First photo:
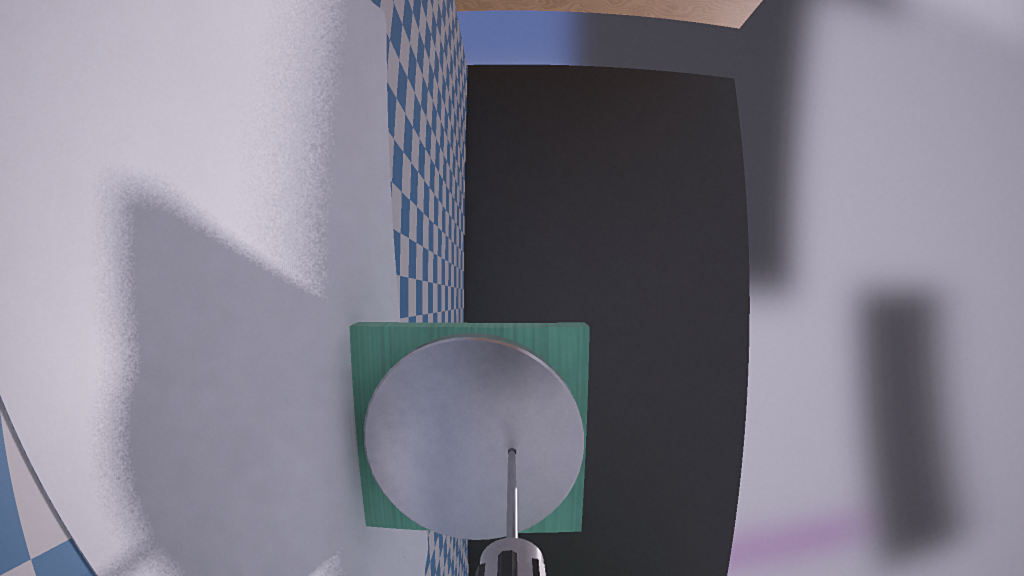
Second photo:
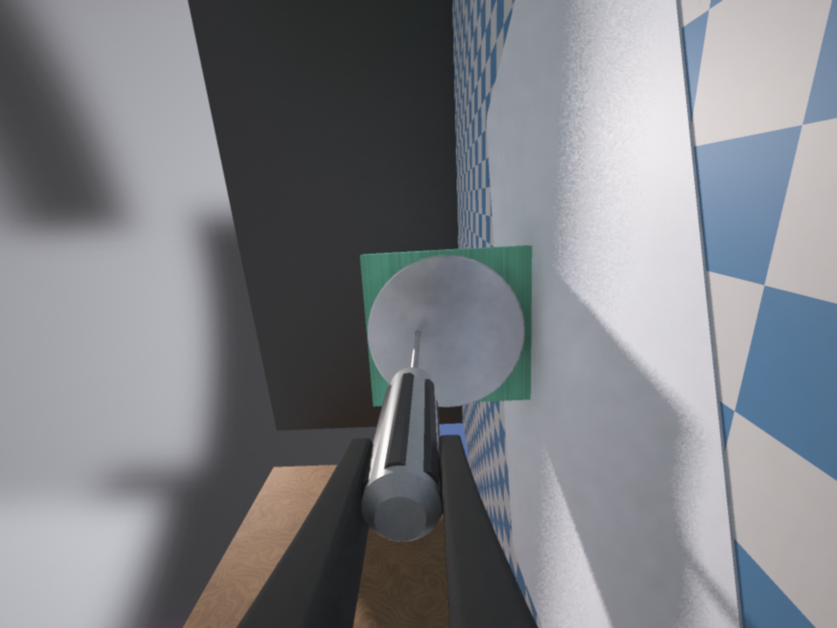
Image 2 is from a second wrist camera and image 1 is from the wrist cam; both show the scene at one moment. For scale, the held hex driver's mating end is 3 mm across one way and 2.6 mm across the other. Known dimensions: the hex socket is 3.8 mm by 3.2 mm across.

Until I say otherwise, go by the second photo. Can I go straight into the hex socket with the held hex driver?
Yes. It's lined up and straight, so slide it straight in.
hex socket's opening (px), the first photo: [512, 451]
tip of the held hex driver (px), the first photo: [511, 453]
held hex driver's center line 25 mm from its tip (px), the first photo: [511, 482]
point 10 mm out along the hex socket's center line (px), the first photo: [512, 462]
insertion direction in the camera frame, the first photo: [0.00, -0.07, 1.00]
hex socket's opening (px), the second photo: [417, 333]
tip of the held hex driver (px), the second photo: [417, 333]
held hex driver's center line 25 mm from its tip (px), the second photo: [416, 347]
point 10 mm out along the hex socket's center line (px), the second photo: [417, 338]
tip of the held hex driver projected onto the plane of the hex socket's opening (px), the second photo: [418, 333]
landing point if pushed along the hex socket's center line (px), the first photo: [511, 452]
